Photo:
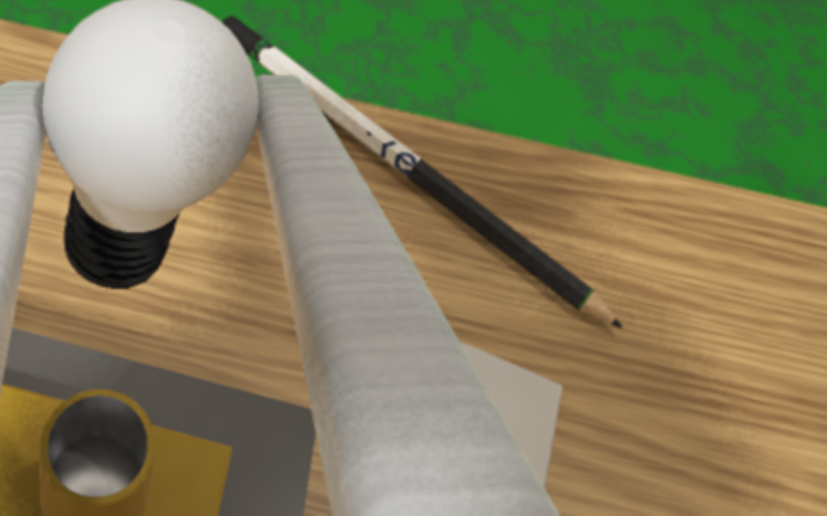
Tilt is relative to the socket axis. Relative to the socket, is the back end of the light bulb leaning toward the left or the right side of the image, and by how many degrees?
Toward the right side, 6 degrees
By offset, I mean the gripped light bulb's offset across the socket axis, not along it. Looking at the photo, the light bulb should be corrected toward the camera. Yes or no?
Yes
